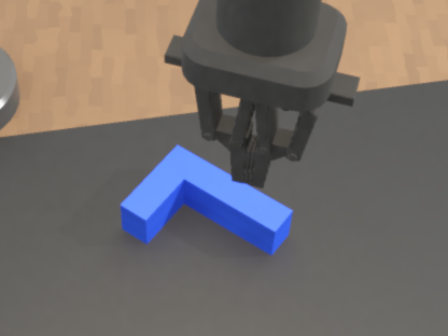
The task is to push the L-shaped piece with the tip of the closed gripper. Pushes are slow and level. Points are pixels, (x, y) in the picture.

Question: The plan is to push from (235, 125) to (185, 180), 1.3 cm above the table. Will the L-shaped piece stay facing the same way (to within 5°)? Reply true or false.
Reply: false
